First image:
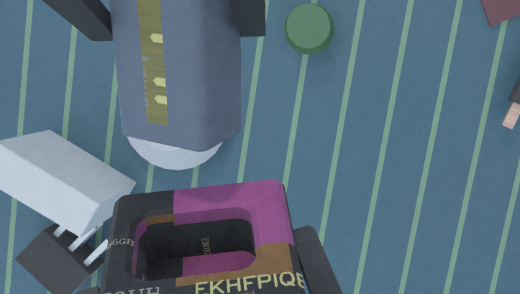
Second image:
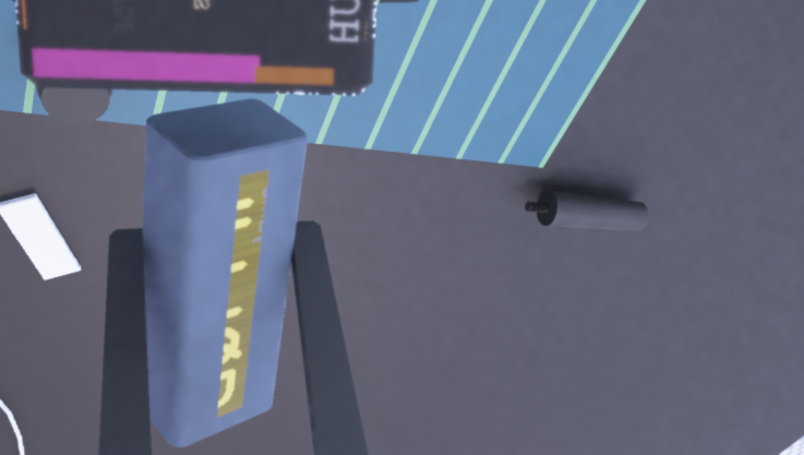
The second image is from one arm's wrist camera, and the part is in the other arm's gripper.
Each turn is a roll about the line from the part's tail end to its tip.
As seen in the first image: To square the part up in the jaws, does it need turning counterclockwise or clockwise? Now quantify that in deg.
26° counterclockwise
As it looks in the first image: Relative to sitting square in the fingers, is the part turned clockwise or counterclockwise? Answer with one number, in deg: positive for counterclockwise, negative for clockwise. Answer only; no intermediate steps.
-26
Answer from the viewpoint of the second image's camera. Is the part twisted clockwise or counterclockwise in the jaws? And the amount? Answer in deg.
26° counterclockwise
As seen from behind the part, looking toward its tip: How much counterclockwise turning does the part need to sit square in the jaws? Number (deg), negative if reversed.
26
